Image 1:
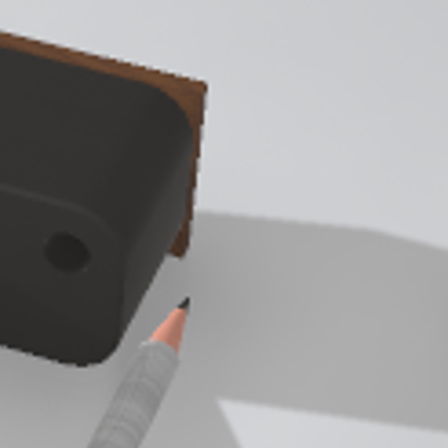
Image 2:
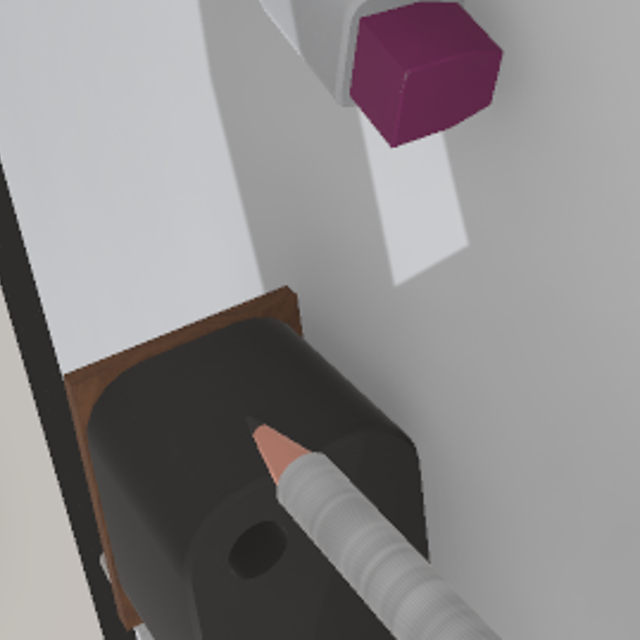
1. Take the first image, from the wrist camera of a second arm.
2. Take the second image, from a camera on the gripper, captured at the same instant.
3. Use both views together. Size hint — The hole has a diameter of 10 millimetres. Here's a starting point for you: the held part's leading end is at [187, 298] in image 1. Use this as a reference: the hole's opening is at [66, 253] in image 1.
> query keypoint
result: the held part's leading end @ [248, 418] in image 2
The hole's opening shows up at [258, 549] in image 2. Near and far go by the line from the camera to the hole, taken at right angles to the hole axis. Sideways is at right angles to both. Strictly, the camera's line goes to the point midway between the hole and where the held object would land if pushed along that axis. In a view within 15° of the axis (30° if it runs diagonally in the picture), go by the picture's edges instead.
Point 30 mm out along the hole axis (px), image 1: [9, 350]
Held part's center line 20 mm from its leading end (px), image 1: [154, 364]
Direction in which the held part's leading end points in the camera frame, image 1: [0.35, -0.68, 0.64]
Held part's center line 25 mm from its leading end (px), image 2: [329, 507]
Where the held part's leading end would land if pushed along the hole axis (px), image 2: [243, 412]
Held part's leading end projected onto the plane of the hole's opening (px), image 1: [190, 292]
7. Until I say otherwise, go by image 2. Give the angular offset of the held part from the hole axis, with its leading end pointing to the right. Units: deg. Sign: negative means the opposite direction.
0
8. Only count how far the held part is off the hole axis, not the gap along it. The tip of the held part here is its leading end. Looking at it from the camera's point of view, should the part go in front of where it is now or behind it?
behind
